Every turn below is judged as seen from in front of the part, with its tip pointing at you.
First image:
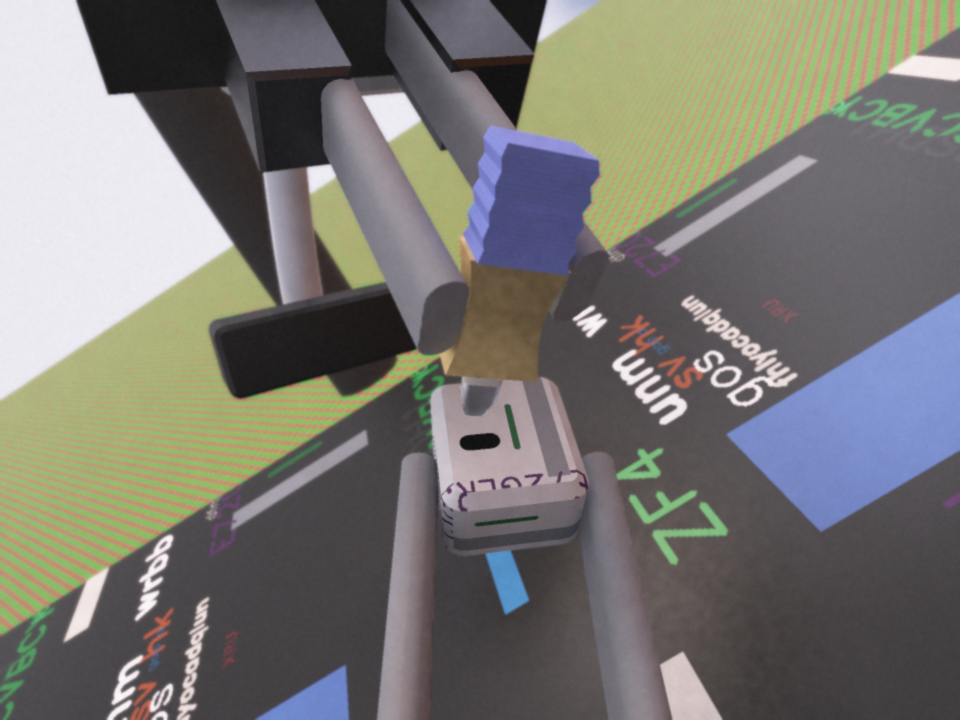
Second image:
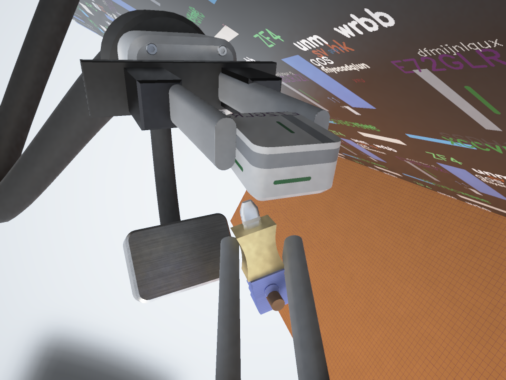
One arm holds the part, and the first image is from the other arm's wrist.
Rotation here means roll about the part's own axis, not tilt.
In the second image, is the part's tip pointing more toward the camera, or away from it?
toward

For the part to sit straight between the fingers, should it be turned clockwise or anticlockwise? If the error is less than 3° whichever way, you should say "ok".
clockwise
